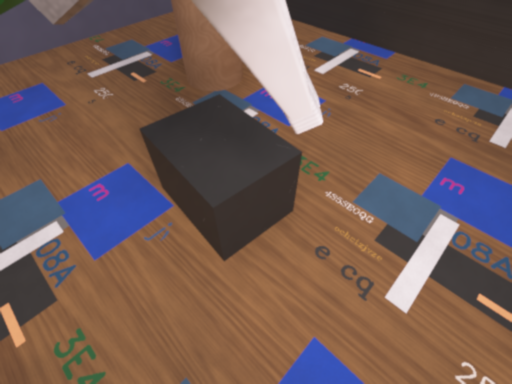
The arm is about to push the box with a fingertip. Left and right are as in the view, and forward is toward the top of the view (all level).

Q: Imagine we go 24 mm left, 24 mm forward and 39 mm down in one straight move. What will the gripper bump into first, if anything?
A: Nothing
